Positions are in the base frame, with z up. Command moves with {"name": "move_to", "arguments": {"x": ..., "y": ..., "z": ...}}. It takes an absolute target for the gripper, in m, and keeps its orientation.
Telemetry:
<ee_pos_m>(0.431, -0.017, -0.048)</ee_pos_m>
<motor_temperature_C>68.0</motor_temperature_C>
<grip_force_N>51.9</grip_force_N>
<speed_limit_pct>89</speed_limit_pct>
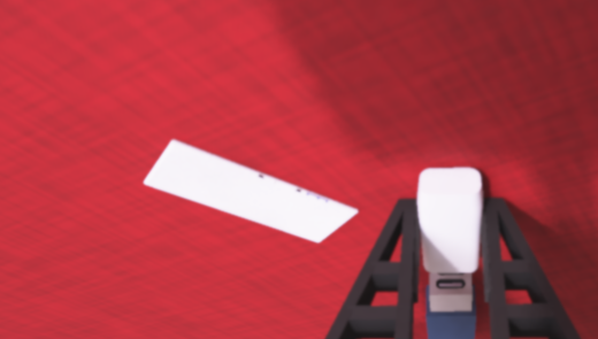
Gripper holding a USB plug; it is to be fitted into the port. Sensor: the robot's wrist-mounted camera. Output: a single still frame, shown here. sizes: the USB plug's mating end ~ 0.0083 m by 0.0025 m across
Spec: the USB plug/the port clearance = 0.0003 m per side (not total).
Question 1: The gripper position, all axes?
(0.431, -0.017, -0.048)

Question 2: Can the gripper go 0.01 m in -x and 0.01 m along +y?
{"name": "move_to", "arguments": {"x": 0.421, "y": -0.007, "z": -0.048}}
